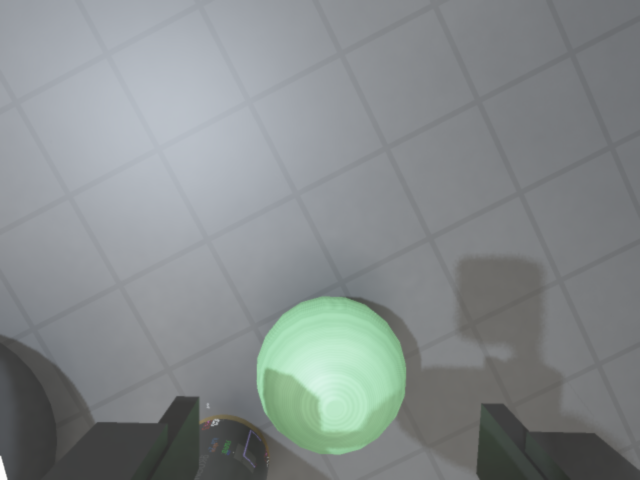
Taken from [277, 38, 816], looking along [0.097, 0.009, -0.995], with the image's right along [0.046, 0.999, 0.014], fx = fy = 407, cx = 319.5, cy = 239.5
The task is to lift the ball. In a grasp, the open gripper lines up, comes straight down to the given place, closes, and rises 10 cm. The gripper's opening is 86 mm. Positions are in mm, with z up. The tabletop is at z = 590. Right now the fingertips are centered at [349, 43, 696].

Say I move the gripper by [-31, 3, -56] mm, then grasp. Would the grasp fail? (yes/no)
yes

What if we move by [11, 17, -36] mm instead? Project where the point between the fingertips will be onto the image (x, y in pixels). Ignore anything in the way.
[376, 406]

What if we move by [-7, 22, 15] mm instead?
[421, 434]

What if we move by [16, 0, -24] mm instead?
[337, 437]

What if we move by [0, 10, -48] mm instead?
[356, 367]
